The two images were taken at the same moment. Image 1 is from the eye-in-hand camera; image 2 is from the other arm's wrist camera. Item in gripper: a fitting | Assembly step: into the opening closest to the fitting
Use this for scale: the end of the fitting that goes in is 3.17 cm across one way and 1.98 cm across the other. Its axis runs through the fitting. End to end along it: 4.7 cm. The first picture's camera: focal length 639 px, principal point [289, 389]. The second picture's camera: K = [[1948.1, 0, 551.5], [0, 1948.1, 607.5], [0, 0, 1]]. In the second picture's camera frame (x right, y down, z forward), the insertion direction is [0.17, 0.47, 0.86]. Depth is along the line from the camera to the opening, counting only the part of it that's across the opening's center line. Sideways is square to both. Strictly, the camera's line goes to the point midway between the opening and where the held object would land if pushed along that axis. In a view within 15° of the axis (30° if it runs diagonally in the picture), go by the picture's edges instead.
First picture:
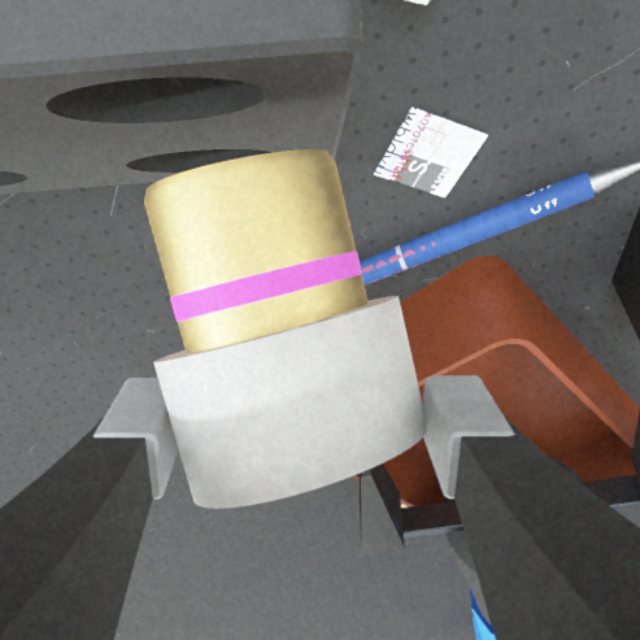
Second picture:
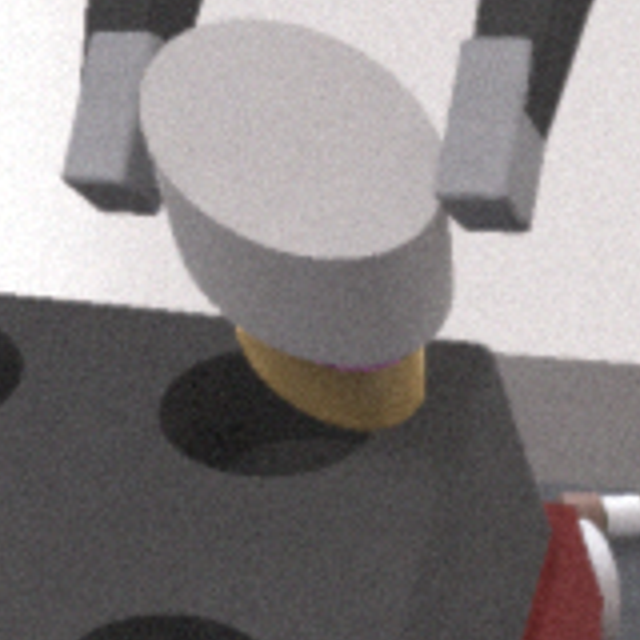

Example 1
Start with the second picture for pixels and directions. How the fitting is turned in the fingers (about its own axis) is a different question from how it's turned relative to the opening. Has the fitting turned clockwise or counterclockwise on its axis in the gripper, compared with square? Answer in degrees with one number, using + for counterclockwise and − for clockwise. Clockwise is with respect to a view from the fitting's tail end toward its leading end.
-28

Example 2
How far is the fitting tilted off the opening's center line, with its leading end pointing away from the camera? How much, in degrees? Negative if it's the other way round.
+7

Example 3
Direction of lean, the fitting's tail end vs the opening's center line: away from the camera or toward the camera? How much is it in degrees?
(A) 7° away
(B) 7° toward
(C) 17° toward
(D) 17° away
B

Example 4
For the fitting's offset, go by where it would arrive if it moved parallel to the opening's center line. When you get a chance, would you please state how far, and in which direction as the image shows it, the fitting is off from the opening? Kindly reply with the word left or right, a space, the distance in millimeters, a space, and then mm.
right 11.7 mm

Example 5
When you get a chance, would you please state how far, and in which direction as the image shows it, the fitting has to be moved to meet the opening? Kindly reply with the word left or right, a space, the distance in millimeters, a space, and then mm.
left 11.7 mm

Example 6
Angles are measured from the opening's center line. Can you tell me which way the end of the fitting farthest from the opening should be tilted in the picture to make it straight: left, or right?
Left

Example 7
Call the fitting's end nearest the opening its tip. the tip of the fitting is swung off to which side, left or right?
left

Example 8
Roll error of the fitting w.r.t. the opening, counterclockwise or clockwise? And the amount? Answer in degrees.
28° clockwise

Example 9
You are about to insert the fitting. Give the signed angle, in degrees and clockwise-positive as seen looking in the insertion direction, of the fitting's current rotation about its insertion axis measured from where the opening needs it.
+28°
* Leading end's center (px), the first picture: [241, 172]
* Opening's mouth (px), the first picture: [157, 102]
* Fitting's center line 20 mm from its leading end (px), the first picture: [273, 299]
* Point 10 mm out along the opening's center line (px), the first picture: [163, 169]
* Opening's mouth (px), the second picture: [267, 411]
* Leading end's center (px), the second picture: [331, 353]
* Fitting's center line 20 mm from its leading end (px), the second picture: [315, 268]
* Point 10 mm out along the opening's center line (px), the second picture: [246, 371]
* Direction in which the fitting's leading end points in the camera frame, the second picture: [0.00, 0.43, 0.90]
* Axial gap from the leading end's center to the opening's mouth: 12.0 mm
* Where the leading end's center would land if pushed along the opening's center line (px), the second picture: [353, 402]
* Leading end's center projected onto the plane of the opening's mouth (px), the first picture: [234, 89]

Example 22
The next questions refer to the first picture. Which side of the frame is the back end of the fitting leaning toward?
Right

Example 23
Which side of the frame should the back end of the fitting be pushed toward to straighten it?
Left

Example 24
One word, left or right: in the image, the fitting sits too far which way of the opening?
right

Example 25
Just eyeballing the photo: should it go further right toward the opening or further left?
It should go further left.
